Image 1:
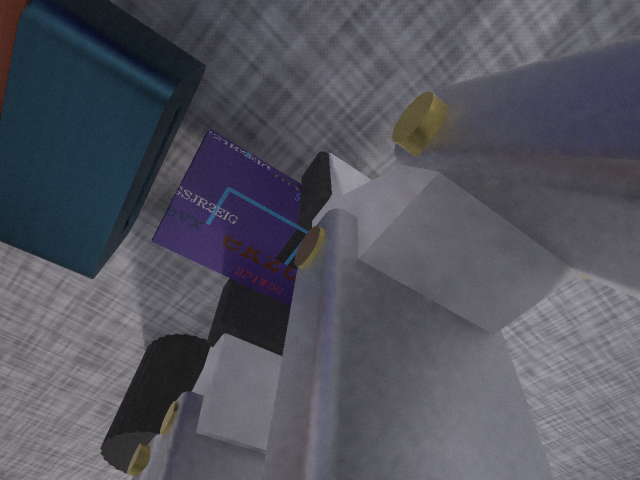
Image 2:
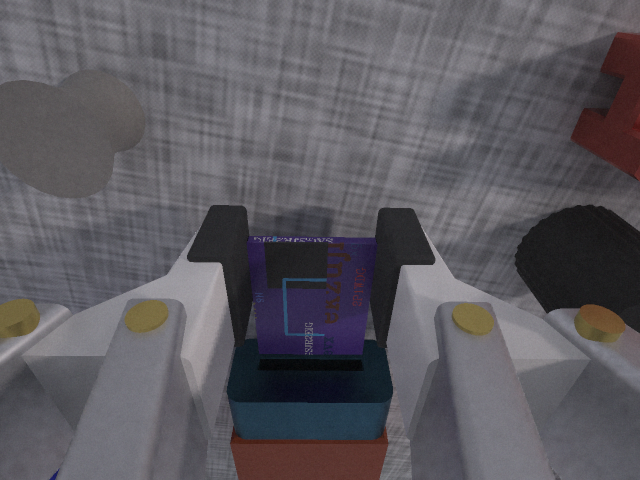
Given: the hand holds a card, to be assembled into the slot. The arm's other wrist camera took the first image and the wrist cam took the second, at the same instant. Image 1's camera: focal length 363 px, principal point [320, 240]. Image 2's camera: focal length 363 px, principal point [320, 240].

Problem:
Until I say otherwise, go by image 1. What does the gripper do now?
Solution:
It's lined up and straight, so slide it straight in.
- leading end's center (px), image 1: [177, 189]
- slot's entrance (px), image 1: [149, 174]
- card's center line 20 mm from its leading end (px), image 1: [280, 243]
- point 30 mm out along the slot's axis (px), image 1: [303, 255]
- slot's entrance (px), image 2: [310, 364]
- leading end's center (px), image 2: [310, 351]
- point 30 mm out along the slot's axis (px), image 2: [311, 268]
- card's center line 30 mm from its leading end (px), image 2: [312, 248]
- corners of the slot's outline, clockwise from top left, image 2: [259, 358], [361, 358], [362, 370], [257, 369]
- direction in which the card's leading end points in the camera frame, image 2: [-0.02, 0.82, 0.57]
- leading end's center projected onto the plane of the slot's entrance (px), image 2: [310, 364]
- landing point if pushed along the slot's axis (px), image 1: [149, 174]
